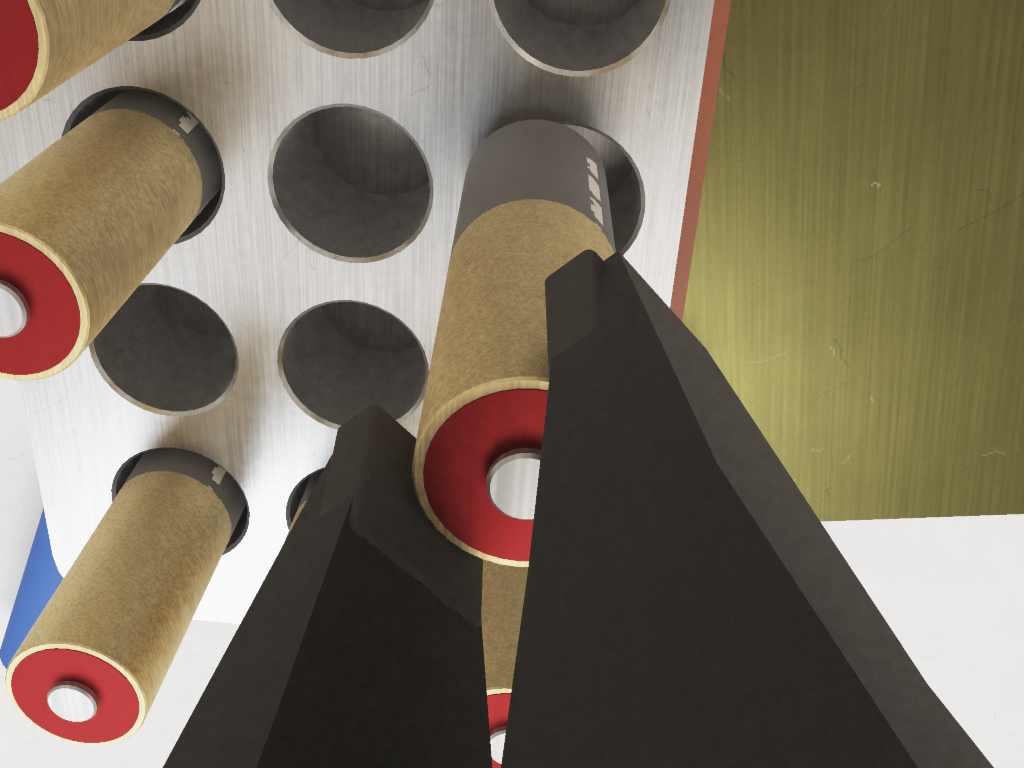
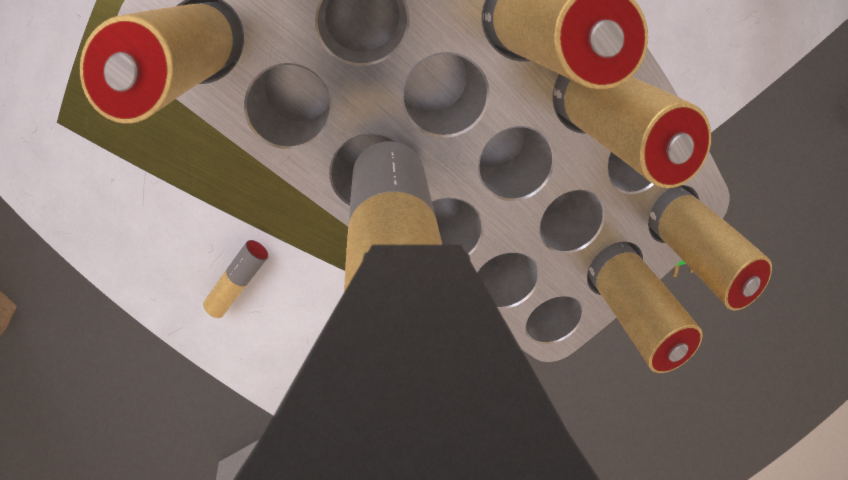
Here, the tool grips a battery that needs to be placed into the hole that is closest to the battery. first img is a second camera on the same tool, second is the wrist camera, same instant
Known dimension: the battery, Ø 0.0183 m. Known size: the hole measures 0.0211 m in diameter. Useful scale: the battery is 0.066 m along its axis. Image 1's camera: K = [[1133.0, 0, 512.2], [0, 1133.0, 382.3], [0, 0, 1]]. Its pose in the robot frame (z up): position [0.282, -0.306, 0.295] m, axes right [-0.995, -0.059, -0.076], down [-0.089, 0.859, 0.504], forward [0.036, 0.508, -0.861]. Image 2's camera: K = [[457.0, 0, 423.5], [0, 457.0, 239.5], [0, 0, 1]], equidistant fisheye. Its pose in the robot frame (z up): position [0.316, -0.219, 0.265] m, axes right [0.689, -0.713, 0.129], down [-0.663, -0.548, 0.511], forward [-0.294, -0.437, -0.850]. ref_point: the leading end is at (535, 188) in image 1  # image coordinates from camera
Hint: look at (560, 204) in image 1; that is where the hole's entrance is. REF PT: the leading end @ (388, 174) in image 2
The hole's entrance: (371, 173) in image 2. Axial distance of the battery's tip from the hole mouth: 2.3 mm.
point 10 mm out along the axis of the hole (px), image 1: (557, 233)
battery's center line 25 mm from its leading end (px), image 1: (533, 269)
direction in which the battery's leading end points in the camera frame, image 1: [0.03, -0.50, 0.86]
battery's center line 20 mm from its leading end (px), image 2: (391, 212)
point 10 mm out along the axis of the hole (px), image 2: (372, 189)
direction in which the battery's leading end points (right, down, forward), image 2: [-0.10, -0.55, 0.83]
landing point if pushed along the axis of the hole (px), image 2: (388, 170)
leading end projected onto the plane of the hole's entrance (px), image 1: (536, 181)
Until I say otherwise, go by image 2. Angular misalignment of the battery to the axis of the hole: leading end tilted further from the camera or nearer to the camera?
nearer
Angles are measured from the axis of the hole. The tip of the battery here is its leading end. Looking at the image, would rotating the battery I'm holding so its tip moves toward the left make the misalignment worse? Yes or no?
No
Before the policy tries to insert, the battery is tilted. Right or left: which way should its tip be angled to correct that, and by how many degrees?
Left, 2 degrees
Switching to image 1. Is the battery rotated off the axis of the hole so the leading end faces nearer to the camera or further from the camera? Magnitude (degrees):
further, 1°
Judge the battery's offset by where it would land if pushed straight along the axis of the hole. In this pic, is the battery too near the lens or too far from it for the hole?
Too near
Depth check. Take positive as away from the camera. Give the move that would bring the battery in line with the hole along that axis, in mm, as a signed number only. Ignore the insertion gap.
+2.6
